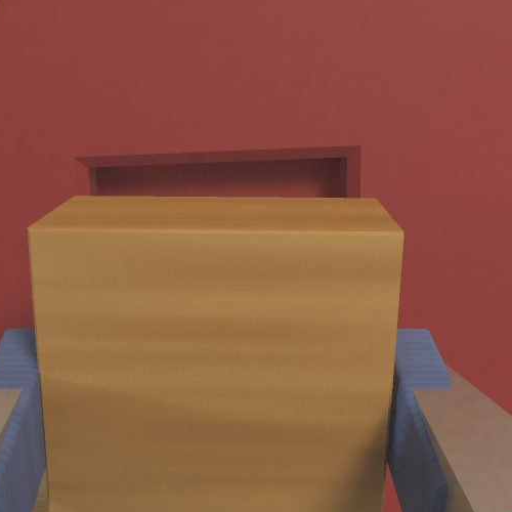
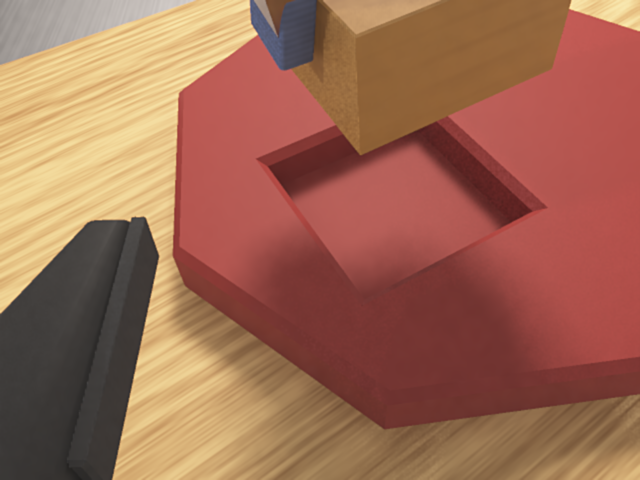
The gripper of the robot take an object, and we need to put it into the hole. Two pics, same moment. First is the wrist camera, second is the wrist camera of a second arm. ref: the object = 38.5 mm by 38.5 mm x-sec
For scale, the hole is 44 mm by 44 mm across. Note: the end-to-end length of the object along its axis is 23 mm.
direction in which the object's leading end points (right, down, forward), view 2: [0.09, 0.58, 0.81]
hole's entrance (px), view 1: [222, 290]
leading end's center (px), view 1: [223, 338]

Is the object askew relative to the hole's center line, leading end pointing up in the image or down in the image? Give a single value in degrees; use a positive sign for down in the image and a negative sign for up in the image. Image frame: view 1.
0

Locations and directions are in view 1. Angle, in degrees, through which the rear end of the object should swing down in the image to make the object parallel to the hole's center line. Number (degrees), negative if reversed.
0
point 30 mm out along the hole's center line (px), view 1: [223, 344]
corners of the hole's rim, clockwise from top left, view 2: [266, 160], [417, 96], [534, 205], [364, 294]
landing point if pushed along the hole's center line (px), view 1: [221, 279]
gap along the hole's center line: 33.6 mm
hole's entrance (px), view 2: [394, 182]
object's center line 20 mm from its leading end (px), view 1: [214, 395]

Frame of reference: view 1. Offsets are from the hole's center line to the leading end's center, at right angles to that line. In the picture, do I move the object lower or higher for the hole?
Move it lower in the picture.

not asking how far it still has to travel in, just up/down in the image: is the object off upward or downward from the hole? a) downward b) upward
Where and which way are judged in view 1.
b

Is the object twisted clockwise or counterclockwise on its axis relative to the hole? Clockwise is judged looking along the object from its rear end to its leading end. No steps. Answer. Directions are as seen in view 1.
clockwise

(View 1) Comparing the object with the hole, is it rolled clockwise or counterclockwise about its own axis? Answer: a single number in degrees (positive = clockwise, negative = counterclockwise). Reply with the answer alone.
2
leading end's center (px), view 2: [398, 52]
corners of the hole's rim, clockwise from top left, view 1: [86, 168], [348, 158], [346, 401], [107, 410]

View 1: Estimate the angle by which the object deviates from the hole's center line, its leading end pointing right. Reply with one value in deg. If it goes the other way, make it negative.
3
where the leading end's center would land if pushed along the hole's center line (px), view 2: [389, 176]

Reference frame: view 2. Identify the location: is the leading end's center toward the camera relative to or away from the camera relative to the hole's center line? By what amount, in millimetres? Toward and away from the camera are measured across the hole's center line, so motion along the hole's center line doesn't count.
away, 1.7 mm
